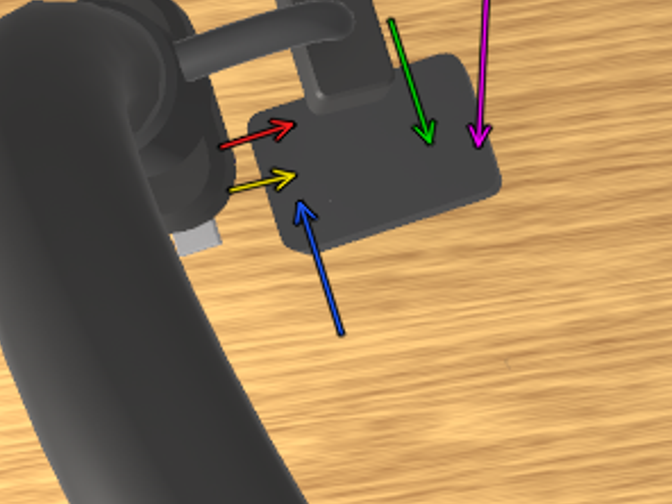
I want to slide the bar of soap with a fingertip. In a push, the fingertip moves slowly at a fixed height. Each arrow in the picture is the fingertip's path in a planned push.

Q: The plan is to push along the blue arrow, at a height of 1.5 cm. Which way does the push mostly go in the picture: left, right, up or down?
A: up

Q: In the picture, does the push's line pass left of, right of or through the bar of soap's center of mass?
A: Left of it

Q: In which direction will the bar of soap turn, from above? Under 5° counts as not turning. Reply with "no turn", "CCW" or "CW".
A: CW
